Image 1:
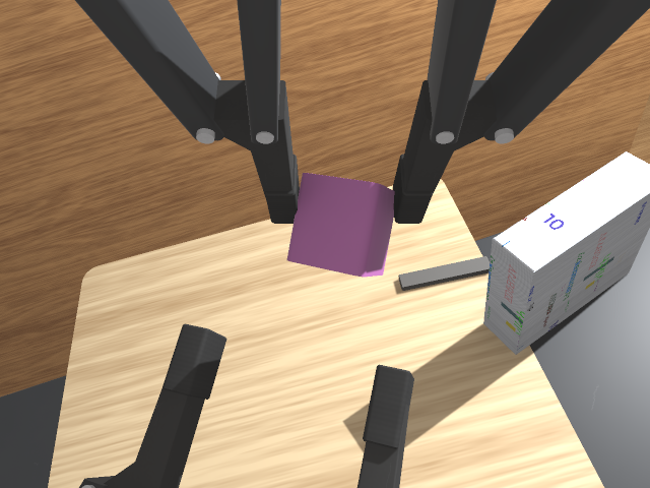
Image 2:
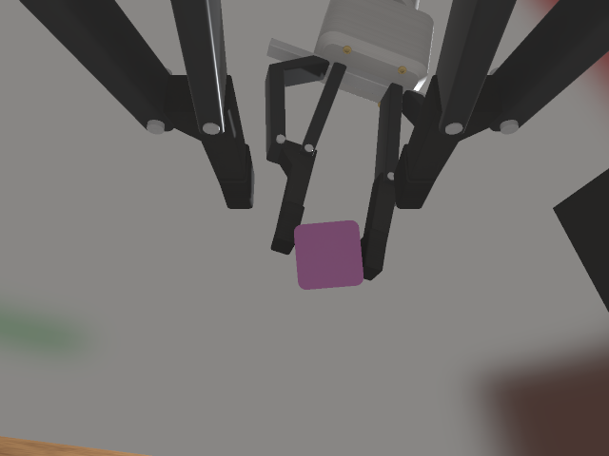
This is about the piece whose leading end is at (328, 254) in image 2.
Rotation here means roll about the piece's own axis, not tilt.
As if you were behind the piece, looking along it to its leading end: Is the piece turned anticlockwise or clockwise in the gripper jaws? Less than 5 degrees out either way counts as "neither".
clockwise

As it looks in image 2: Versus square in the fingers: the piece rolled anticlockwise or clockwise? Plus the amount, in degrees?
anticlockwise, 22 degrees

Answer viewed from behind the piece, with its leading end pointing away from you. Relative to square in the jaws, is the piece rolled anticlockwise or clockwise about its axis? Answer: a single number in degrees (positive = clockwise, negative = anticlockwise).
+22
